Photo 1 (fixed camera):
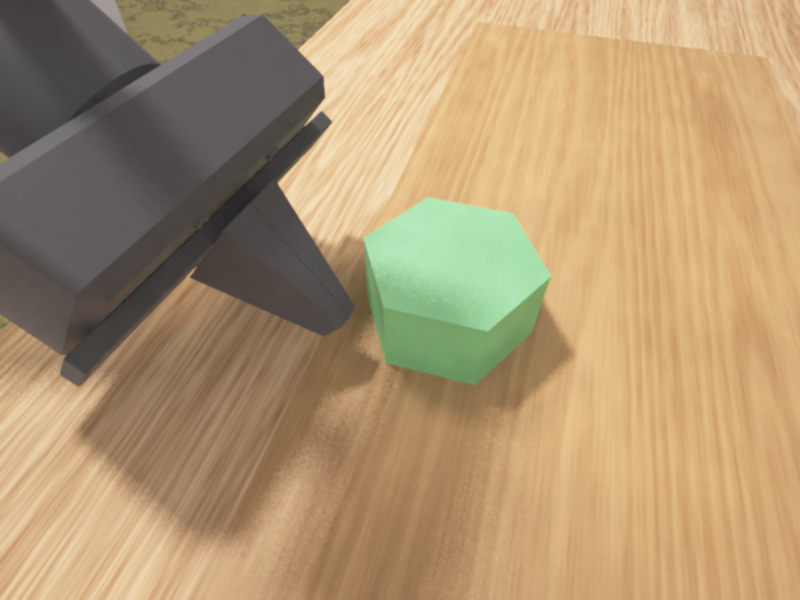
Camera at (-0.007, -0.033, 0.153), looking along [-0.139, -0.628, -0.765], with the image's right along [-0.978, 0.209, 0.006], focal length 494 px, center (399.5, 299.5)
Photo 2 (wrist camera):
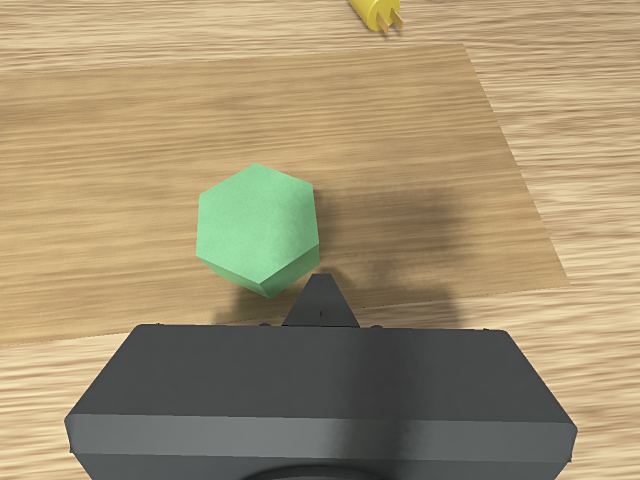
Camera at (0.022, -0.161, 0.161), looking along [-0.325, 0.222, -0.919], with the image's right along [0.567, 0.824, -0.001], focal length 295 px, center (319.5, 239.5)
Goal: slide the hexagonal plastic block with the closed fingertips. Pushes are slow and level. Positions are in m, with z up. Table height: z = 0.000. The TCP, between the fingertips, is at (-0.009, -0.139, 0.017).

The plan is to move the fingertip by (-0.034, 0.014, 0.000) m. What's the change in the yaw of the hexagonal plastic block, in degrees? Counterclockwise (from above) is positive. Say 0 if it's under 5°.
33

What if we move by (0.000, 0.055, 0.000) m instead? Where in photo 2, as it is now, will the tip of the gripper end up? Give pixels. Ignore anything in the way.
(404, 228)

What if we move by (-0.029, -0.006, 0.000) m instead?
(280, 246)

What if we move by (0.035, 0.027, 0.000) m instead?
(409, 312)
